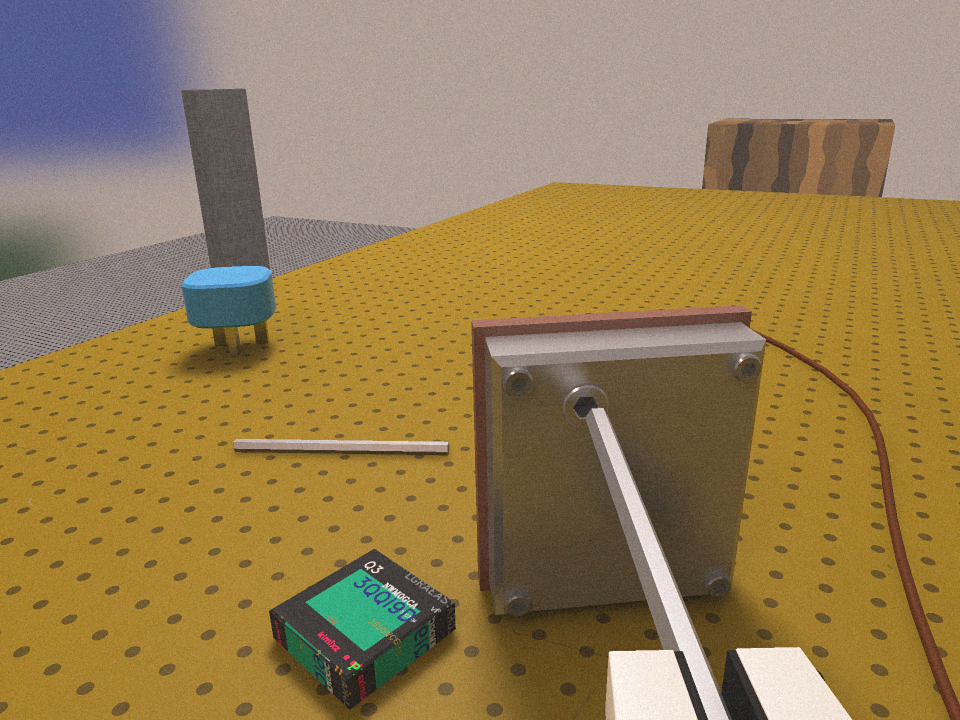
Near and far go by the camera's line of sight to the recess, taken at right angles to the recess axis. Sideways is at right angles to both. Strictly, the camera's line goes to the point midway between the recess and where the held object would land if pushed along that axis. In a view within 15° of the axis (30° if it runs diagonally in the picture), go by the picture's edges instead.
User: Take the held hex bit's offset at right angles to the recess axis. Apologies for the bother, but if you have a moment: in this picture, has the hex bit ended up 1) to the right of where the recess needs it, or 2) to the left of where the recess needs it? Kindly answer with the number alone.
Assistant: 1

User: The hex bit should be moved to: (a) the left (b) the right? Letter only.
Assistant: a

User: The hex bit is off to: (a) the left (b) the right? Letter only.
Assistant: b

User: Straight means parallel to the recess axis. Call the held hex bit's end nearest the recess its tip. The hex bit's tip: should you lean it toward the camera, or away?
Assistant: toward

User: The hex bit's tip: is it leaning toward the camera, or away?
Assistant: away

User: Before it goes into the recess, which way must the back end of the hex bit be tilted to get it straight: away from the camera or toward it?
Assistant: The back end must be tilted 3.2° away from the camera.

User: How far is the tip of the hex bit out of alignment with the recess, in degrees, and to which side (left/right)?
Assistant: 5.1 degrees, right

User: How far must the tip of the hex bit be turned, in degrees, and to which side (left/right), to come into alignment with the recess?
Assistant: 5.1 degrees, left
